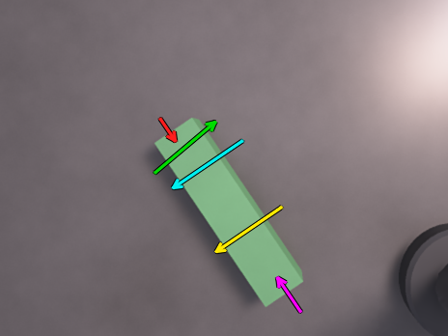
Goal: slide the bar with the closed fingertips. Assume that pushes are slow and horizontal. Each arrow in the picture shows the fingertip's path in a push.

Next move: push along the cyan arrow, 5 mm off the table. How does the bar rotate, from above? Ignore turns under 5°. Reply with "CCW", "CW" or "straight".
CCW

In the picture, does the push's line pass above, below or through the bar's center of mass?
Above it

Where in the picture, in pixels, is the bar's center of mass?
(231, 209)

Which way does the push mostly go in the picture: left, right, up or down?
left

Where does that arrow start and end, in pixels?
From (242, 141) to (173, 187)
